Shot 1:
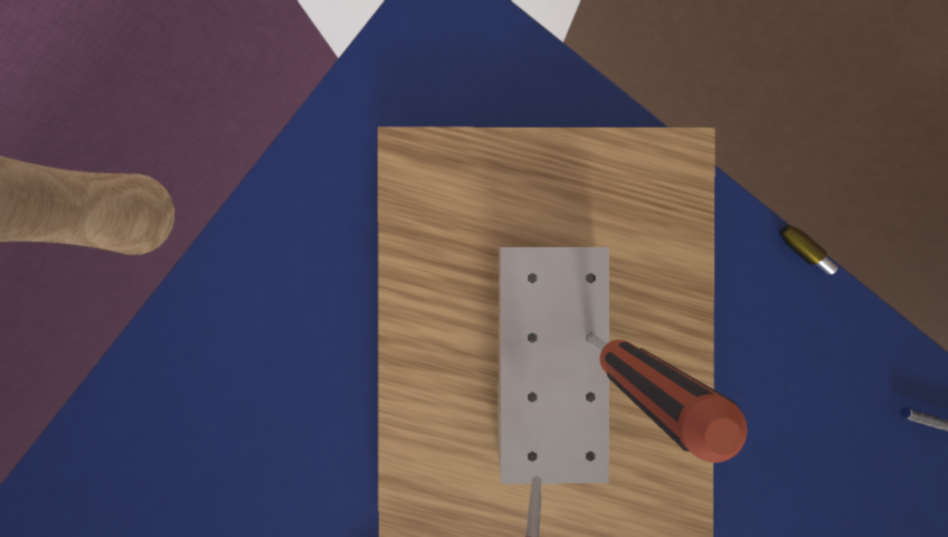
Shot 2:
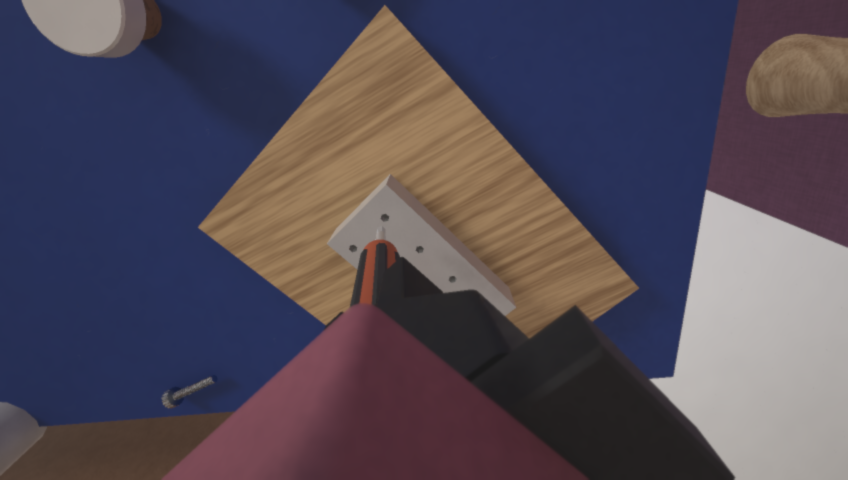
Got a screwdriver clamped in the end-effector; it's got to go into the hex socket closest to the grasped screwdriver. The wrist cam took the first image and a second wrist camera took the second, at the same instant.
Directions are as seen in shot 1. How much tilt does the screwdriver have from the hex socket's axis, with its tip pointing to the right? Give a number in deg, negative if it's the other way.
11
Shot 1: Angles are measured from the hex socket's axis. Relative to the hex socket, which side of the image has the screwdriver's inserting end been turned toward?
Right
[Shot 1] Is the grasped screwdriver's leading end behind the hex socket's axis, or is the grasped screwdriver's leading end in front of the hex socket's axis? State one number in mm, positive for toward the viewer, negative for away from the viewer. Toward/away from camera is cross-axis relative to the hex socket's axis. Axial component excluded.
-0.1
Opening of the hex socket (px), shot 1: x=532, y=456
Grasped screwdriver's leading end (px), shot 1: x=536, y=480
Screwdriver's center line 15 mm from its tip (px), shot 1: x=534, y=504
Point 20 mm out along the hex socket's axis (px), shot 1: x=539, y=482
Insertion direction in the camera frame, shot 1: [-0.01, -0.01, 1.00]
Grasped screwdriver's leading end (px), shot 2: x=381, y=230
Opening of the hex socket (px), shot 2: x=384, y=217
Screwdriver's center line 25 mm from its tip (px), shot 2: x=380, y=244
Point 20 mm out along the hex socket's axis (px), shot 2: x=380, y=232
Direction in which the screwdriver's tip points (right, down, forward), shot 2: [-0.11, -0.24, 0.97]
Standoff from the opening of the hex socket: 18.6 mm
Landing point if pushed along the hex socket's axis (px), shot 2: x=385, y=216
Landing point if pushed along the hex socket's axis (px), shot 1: x=530, y=457
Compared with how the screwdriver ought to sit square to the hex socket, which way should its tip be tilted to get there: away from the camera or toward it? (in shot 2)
Toward it
